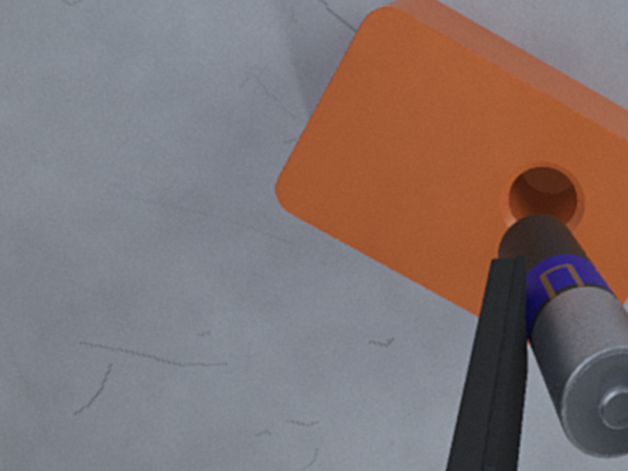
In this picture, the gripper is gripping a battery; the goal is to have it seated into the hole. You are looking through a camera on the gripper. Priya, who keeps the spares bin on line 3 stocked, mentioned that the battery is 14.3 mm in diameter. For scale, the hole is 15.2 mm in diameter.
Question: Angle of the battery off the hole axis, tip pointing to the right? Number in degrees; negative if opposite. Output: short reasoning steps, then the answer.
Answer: Tip at (536, 251)
50 mm back along its center line: (618, 404)
If it were straight, that would be at (496, 437)
The difference has a component of 112.7 px to the right
At about 8.36 px/mm, that's 112.7 / 8.36 = 13.5 mm
Its rear end leans asin(13.5 / 50) = 16° that way, so its tip points to the left
Answer: -16

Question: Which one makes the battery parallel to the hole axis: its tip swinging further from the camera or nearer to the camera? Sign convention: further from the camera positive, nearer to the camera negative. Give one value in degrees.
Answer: -7

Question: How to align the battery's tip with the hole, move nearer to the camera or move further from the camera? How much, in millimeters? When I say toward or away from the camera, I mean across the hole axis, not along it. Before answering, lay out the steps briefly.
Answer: Tip at (536, 251), hole at (542, 202)
Gap along the axis ≈ 26.1 mm
Pushed straight in, it lands at (547, 198)
Its miss has a component of 5.9 px nearer to the camera
Scale that way ≈ 4.39 px/mm
Offset = 5.9 / 4.39 = 1.3 mm
Answer: further, 1.3 mm
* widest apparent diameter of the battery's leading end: 80 px
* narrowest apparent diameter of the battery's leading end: 72 px
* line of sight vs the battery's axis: 24°
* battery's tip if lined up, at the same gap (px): (529, 256)
